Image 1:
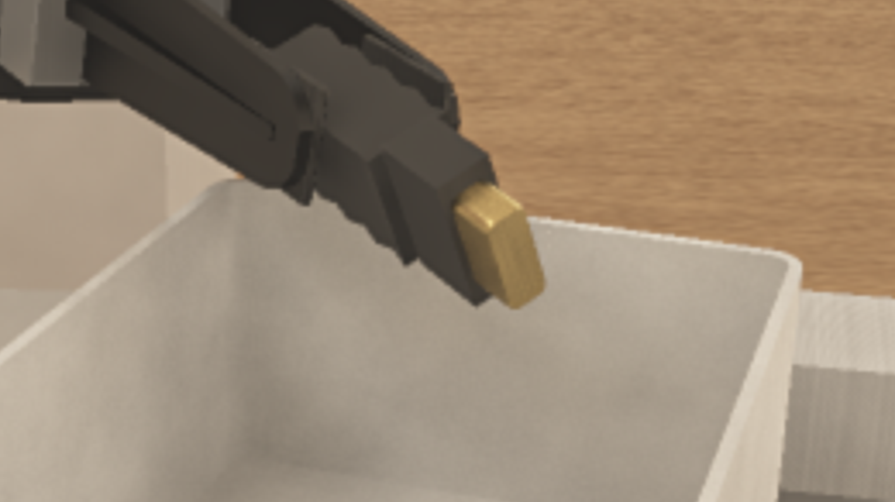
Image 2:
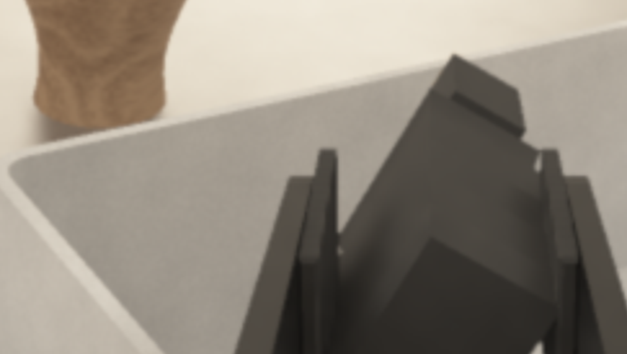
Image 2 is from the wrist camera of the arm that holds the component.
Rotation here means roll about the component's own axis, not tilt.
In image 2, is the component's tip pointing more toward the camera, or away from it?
Away
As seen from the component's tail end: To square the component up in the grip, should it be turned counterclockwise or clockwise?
Counterclockwise
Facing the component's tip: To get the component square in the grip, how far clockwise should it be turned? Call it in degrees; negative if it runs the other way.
31
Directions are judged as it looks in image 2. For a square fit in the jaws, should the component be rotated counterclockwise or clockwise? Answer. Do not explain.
Counterclockwise
